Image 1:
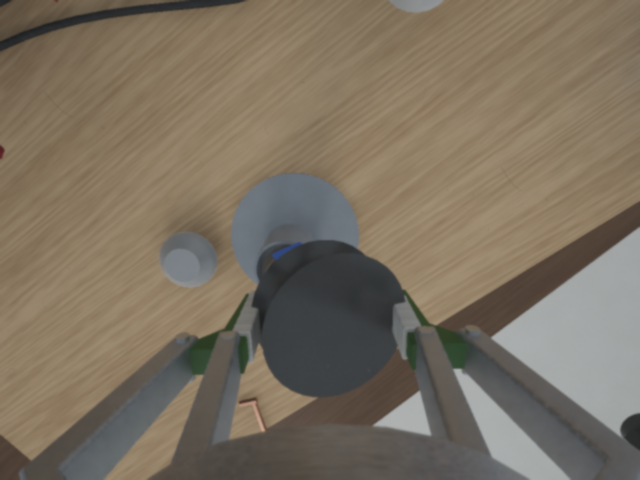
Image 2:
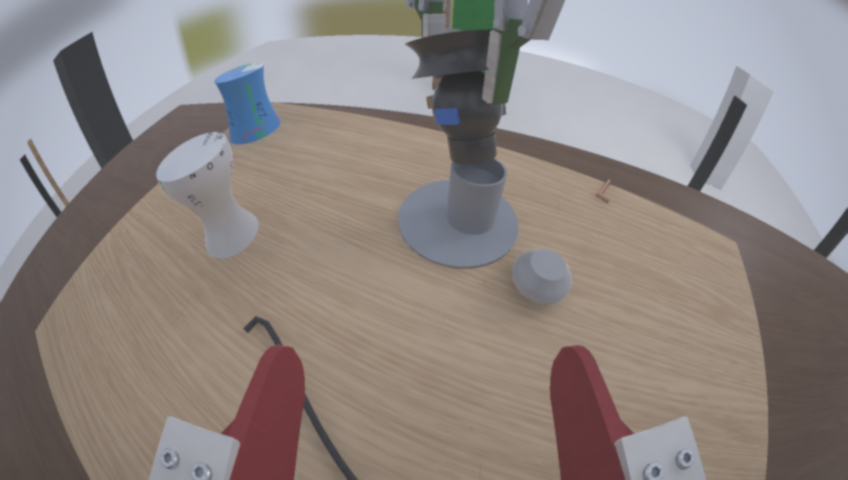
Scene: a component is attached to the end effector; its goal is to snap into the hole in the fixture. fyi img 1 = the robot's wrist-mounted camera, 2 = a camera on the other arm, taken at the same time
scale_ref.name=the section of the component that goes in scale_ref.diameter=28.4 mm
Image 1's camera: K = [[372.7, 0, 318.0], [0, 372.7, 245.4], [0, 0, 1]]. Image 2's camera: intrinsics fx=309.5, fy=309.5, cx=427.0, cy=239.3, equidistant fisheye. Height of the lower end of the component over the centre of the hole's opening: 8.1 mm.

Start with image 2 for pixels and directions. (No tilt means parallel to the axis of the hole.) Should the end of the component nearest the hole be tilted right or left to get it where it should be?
left

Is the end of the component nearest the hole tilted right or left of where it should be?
right

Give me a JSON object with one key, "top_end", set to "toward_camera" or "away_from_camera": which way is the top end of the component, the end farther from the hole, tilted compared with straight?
{"top_end": "away_from_camera"}

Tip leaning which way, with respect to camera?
Toward the camera.

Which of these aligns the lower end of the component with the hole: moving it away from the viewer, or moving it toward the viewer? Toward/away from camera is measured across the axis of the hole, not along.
away

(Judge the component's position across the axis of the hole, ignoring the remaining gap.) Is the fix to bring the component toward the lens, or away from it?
Away from the lens, 1 mm.
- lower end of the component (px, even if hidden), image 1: (286, 268)
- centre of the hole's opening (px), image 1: (284, 270)
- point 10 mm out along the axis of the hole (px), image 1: (282, 277)
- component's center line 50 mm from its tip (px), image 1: (318, 304)
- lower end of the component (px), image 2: (473, 157)
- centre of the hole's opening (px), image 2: (479, 168)
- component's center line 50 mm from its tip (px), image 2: (463, 74)
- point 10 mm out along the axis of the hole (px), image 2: (481, 155)
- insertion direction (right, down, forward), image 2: [-0.03, 0.66, 0.75]
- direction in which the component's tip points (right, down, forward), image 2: [0.16, 0.84, 0.51]
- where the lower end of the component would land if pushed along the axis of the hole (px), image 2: (472, 168)
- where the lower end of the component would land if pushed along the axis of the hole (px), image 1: (288, 263)

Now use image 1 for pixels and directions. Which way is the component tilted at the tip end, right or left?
Left

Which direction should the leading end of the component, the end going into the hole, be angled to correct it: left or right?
right

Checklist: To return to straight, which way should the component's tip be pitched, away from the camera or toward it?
The tip should be pitched 6° toward the camera.

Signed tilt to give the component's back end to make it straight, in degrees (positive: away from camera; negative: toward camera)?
+6°
